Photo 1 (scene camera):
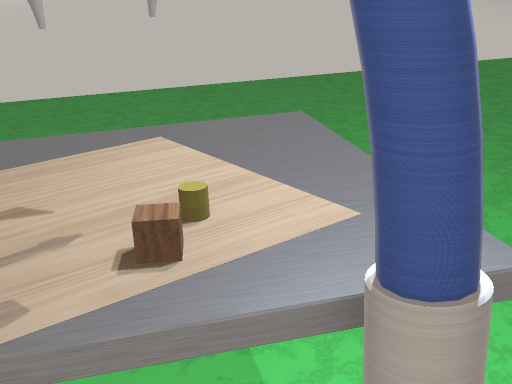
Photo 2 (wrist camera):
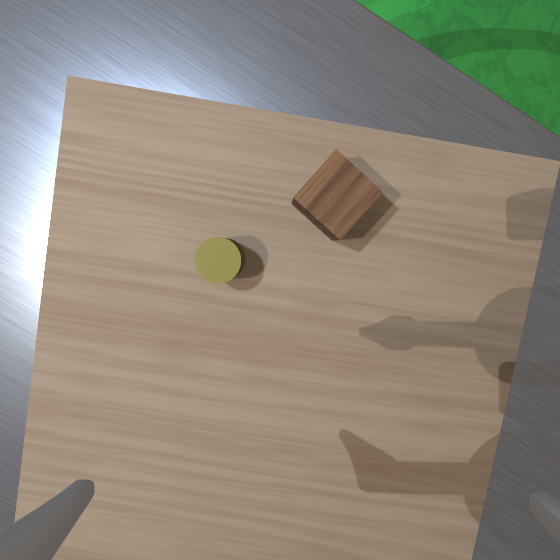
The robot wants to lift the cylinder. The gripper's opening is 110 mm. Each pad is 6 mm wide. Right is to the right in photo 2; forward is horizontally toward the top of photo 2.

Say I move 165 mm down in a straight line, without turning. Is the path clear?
Yes.
